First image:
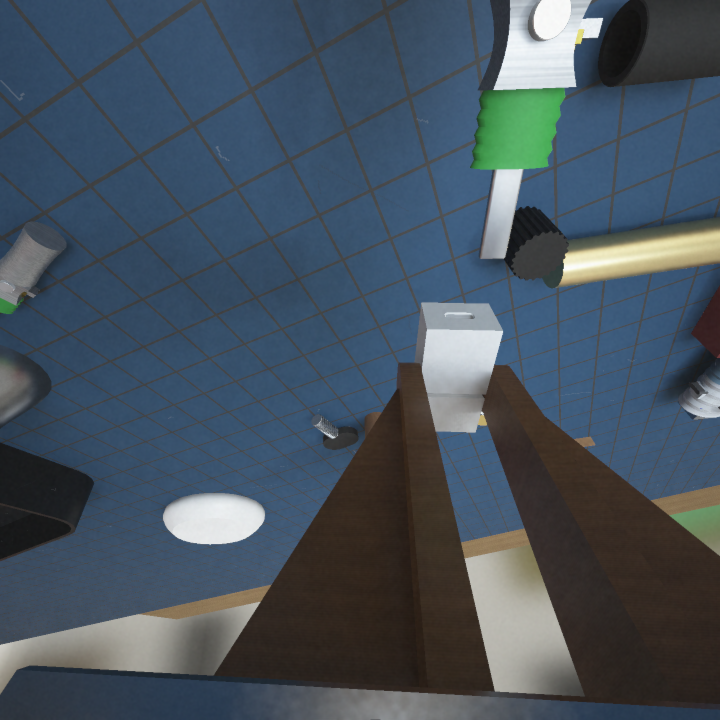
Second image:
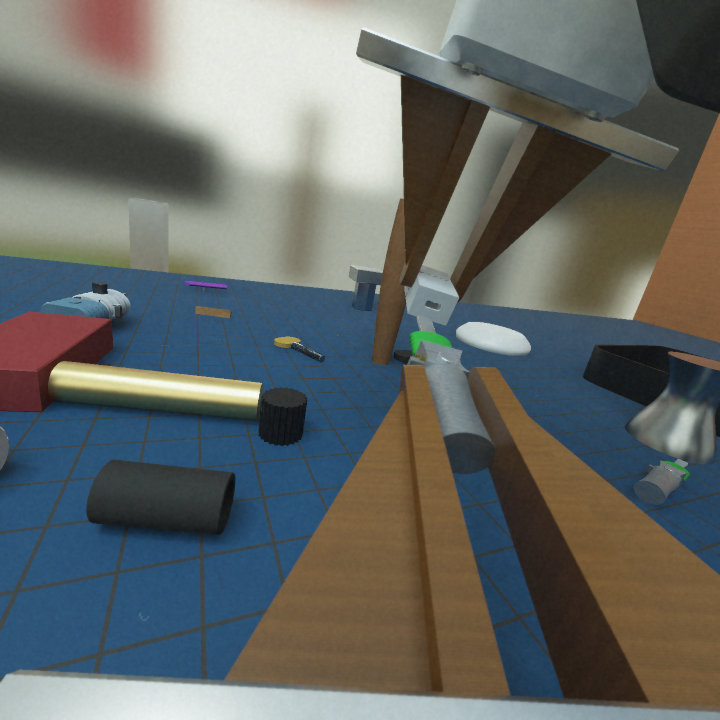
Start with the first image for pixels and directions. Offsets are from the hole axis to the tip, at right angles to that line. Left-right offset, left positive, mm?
-3.7 mm
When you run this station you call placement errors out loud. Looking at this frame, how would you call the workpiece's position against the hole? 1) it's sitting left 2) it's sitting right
2
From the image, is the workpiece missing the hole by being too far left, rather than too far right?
No
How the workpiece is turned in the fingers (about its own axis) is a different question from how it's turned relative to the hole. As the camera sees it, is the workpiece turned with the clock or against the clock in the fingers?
with
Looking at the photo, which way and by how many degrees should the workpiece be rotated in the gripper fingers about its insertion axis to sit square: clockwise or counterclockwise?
counterclockwise, 15°
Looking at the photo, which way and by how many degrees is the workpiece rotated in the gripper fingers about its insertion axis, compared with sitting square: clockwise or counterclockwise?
clockwise, 15°
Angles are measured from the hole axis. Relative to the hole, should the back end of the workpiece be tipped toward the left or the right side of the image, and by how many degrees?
Toward the right side, 2 degrees
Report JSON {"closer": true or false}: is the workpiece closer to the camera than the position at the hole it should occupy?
{"closer": false}
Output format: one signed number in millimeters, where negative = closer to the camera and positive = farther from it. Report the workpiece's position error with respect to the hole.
2.2
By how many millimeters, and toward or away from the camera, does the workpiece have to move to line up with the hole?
2.2 mm toward the camera.
